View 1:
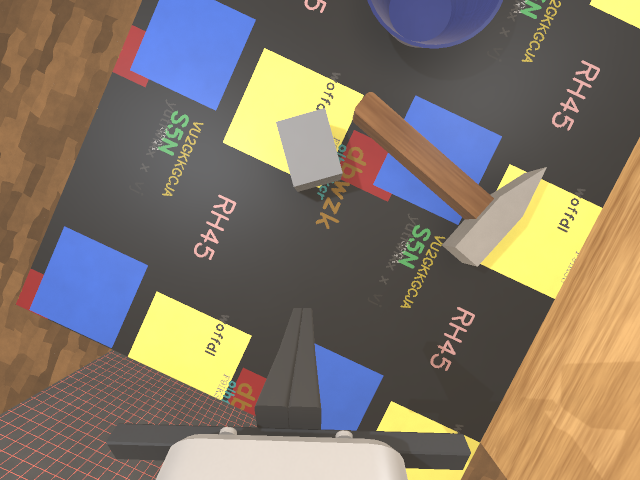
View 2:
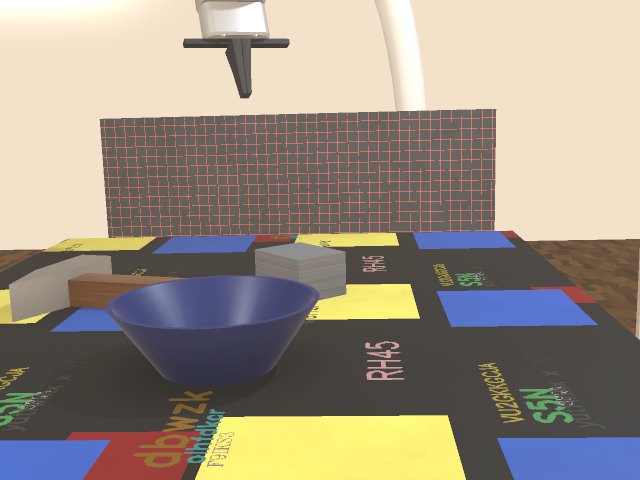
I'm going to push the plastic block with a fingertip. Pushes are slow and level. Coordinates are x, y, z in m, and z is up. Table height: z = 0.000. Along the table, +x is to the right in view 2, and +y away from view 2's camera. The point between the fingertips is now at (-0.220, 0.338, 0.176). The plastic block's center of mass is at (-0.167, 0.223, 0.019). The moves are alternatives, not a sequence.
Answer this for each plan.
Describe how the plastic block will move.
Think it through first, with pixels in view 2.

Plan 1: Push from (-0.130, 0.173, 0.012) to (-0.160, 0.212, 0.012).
Center of mass: (300, 271)
Path: (343, 291) to (308, 281)
Looking along the push, its line passes 0.001 m left of the center of mass.
That leaves almost no lever to turn it.
Answer: It slides along with almost no turn.

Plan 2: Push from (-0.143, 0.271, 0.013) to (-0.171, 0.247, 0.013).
Center of mass: (300, 271)
Path: (326, 266) to (297, 272)
Looking along the push, its line passes 0.021 m right of the center of mass.
Pushing on the right turns it counterclockwise.
Answer: It slides, and turns counterclockwise by about 20° (seen from above).

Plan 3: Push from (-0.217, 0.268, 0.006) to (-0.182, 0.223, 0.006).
Center of mass: (300, 271)
Path: (250, 275) to (284, 285)
Looking along the push, its line passes 0.011 m right of the center of mass.
Pushing on the right turns it counterclockwise.
Answer: It slides, and turns counterclockwise by about 15° (seen from above).

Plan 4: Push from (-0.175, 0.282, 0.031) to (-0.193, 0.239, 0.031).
Center of mass: (300, 271)
Path: (293, 247) to (272, 256)
Looking along the push, its line passes 0.029 m right of the center of mass.
Pushing on the right turns it counterclockwise.
Answer: It slides, and turns counterclockwise by about 15° (seen from above).

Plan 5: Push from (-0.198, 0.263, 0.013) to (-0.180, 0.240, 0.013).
Center of mass: (300, 271)
Path: (269, 269) to (287, 274)
Looking along the push, its line passes 0.001 m left of the center of mass.
That leaves almost no lever to turn it.
Answer: It slides along with almost no turn.
